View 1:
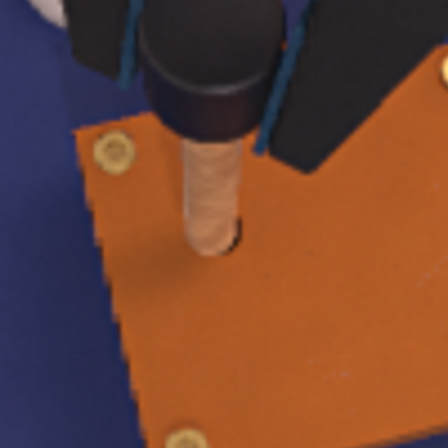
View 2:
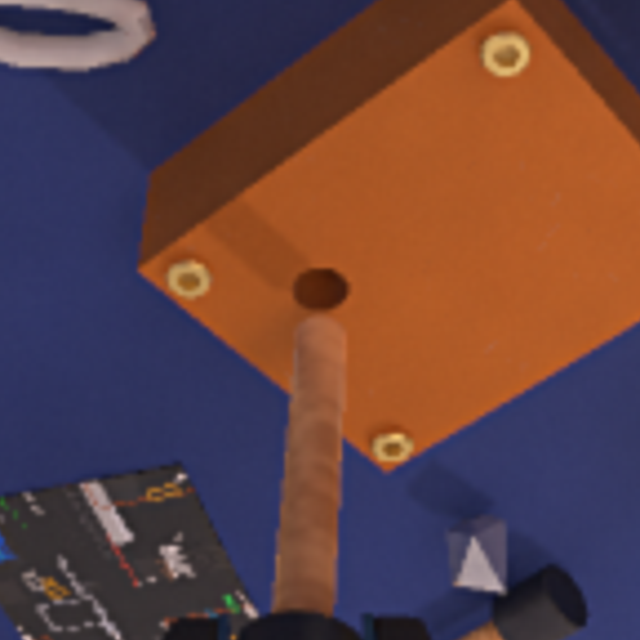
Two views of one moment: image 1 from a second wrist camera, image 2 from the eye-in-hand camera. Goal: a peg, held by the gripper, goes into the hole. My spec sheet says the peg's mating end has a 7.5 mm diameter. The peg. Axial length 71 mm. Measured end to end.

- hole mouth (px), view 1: (215, 228)
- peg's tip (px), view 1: (210, 231)
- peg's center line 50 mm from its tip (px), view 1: (212, 102)
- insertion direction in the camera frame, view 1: [0.10, 0.28, 0.95]
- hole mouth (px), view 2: (320, 289)
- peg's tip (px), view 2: (321, 335)
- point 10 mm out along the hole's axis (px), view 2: (321, 335)
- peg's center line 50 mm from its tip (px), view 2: (303, 606)
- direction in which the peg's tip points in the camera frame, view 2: [0.05, -0.60, 0.80]
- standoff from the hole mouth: 7.3 mm
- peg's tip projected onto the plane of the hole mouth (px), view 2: (320, 302)
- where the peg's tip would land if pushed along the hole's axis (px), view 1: (207, 243)

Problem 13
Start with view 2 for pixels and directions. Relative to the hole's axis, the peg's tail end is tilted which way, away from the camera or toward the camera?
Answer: toward

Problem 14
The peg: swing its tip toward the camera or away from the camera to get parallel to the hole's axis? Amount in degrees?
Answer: toward, 2°

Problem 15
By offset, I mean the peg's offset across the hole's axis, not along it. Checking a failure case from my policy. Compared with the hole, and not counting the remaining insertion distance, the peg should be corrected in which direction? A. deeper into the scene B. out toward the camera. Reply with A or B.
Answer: B

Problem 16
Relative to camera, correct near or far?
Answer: Near

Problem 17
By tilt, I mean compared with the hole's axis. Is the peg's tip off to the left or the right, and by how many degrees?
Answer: The right, 3°

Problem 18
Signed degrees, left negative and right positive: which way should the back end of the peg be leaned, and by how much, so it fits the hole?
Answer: +3°

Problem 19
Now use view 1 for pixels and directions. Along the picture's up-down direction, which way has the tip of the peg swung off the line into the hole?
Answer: Downward
